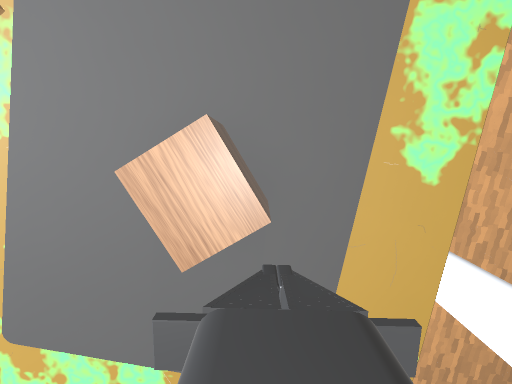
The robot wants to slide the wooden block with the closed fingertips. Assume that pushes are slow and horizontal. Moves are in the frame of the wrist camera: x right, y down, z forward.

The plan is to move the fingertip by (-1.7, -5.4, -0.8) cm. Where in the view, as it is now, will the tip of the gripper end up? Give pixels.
(247, 191)

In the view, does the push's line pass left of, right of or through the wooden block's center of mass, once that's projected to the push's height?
Right of it

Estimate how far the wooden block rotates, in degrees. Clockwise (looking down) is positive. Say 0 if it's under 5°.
-27

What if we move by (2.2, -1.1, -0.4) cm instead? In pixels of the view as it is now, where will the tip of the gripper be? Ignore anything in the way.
(312, 261)
